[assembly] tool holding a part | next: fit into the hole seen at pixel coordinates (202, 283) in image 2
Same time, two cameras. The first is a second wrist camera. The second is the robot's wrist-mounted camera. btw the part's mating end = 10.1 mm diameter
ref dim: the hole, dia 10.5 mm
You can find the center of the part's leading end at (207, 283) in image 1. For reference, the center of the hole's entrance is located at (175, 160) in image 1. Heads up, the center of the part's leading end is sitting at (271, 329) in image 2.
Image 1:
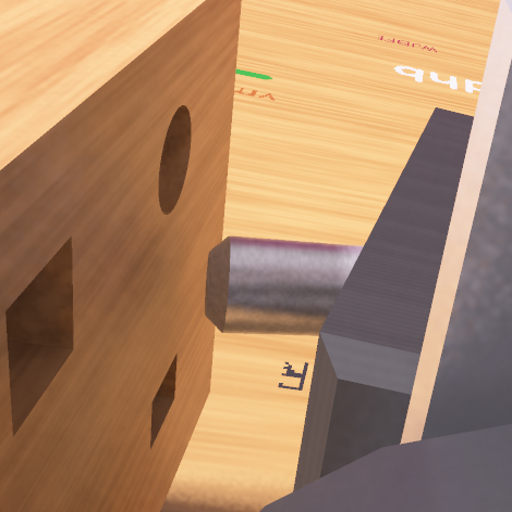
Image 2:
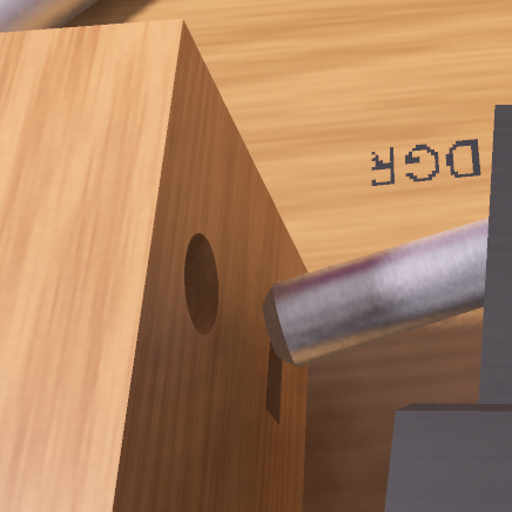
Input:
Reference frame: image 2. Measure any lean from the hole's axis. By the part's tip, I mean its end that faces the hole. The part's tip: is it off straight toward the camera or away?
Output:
Toward, by 7°.

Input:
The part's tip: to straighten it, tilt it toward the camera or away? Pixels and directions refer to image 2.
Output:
Away, by 7°.

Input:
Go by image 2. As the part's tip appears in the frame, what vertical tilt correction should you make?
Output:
Tip tilted up

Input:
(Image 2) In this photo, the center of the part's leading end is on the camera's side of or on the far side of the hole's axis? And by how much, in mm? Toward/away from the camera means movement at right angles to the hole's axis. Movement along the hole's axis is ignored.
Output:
far side, 12 mm

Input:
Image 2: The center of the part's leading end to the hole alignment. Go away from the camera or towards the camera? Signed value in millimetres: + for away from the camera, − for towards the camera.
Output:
-12

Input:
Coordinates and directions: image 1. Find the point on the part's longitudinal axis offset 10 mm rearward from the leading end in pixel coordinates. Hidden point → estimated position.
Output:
(306, 288)

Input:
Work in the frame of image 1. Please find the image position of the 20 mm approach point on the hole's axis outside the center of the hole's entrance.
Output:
(387, 200)

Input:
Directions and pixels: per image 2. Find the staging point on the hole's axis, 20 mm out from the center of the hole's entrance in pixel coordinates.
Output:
(397, 265)

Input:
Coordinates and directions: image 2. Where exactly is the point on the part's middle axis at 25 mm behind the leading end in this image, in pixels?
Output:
(477, 264)

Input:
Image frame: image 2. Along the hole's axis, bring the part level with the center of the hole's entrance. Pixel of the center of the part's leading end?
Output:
(239, 333)

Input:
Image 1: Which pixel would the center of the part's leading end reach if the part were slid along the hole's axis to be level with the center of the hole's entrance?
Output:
(170, 277)
